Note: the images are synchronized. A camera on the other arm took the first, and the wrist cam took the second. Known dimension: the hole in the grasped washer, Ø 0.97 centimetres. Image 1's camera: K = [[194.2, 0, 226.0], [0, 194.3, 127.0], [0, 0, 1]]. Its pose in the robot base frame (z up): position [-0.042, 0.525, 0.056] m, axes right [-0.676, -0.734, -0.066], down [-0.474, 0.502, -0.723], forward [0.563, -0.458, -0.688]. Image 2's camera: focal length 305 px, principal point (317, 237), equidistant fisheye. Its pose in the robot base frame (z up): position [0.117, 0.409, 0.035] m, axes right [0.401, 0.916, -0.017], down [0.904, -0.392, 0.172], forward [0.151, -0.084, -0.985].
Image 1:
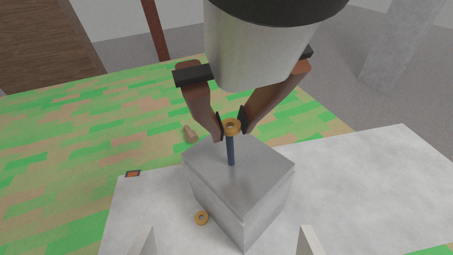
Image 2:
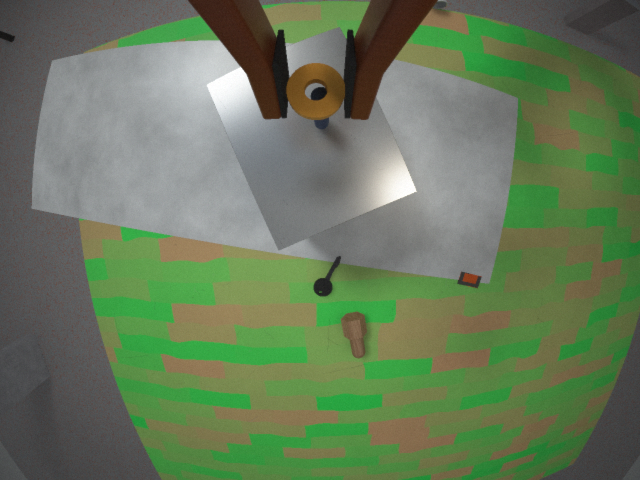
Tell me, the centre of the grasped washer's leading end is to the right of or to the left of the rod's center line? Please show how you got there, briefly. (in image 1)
Leading end at (230, 129), rod at (228, 131)
Gap along the axis ≈ 3.4 mm
Pushed straight on, it lands at (230, 131)
Its miss has a component of 1.8 px to the right
Scale that way ≈ 0.87 px/mm
Offset = 1.8 / 0.87 = 2.1 mm
=> Right
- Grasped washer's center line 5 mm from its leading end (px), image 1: (230, 125)
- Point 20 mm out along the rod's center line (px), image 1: (227, 118)
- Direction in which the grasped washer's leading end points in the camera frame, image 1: [0.10, 0.74, 0.66]
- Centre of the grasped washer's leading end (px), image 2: (315, 93)
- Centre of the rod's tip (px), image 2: (320, 95)
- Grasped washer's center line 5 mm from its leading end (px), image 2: (315, 90)
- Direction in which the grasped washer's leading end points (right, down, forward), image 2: [-0.01, -0.21, 0.98]
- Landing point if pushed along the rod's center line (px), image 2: (316, 95)
